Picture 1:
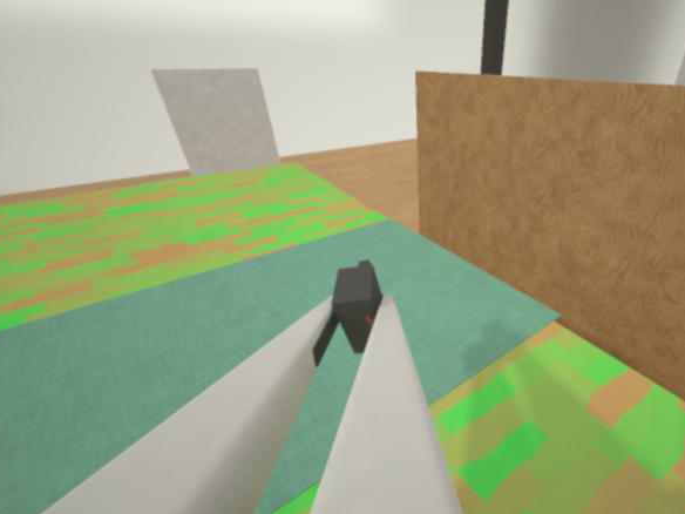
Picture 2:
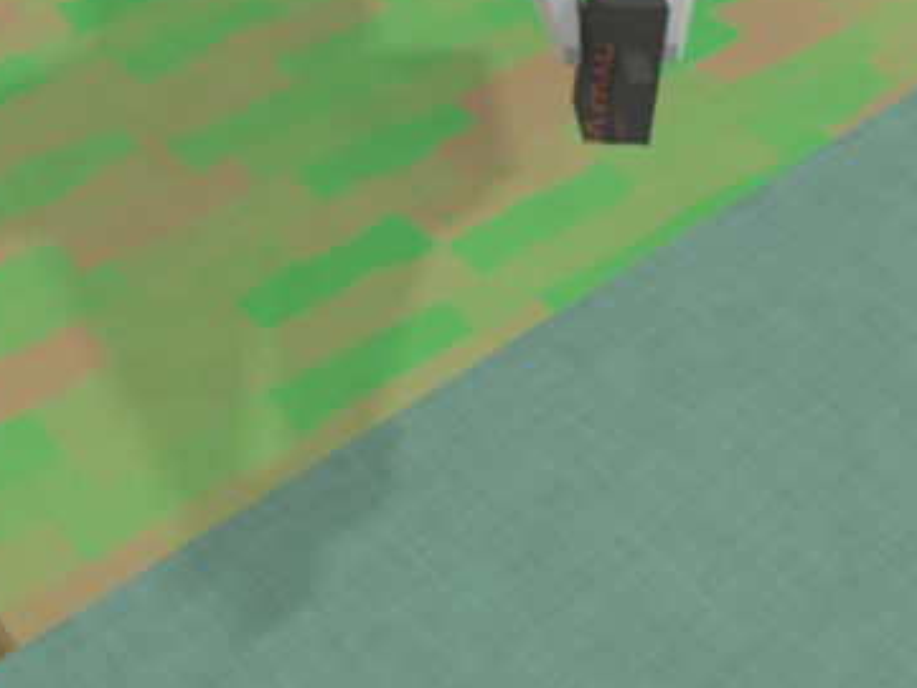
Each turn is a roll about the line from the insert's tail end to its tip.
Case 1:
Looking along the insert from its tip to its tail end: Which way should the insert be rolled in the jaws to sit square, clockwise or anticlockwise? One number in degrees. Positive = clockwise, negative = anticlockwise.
-7

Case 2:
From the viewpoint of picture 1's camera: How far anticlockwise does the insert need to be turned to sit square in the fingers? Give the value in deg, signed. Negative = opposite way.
-7
